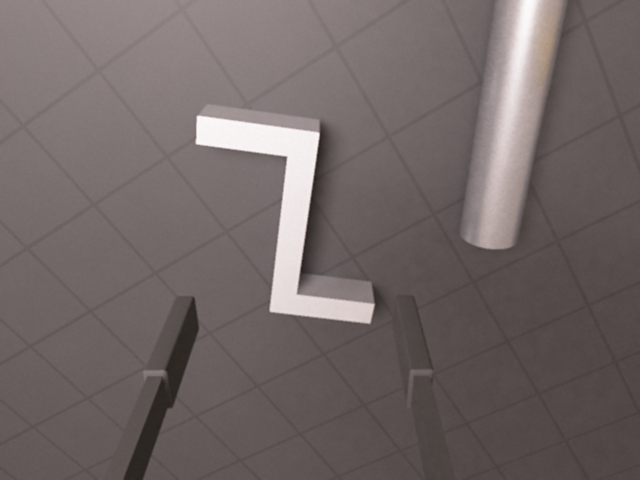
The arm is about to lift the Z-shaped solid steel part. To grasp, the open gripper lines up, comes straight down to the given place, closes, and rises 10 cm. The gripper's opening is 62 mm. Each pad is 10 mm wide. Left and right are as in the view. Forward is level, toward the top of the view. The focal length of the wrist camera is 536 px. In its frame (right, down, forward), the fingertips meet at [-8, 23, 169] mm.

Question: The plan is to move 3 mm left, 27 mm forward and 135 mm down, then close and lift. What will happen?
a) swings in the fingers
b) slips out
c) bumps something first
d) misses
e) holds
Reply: c

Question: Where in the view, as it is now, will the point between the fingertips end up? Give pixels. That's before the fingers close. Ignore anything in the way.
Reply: [300, 114]

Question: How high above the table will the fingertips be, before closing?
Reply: 14 mm

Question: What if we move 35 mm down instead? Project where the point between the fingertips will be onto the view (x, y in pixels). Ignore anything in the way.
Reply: [299, 257]

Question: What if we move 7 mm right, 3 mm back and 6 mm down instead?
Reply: [316, 308]

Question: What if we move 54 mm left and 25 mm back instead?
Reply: [137, 372]

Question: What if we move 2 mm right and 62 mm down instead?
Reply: [306, 224]
